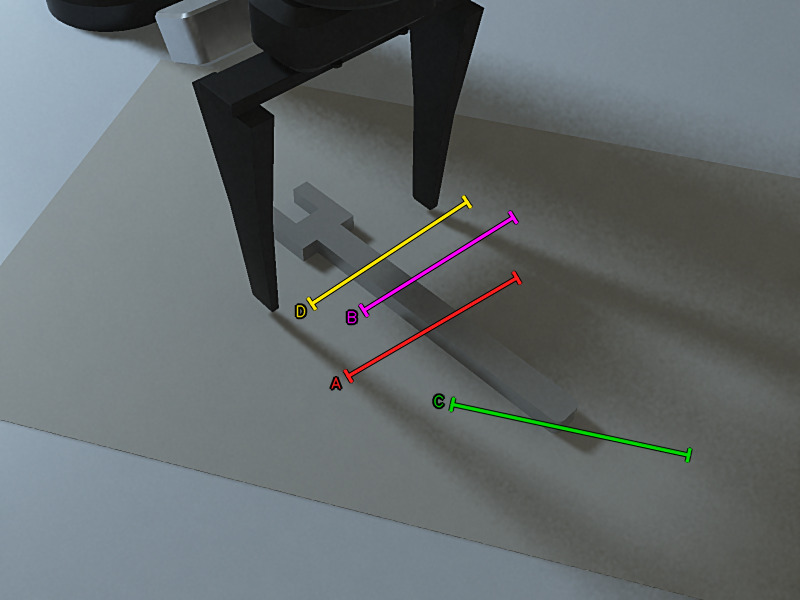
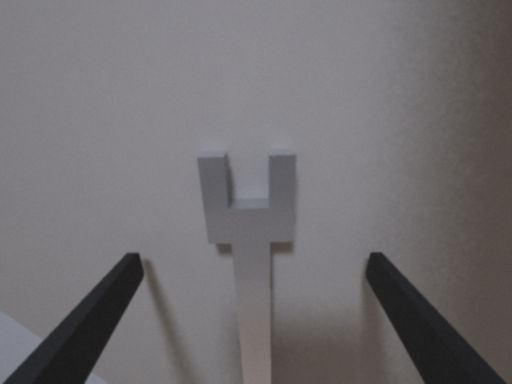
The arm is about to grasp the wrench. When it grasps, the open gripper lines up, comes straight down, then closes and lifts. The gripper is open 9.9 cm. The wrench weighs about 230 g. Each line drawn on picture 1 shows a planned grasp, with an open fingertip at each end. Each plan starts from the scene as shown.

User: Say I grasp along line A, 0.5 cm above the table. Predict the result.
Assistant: It's held firmly, and lifts cleanly.

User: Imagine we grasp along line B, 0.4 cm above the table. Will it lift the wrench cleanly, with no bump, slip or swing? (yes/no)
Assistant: yes

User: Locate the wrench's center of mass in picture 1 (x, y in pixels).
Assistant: [398, 290]
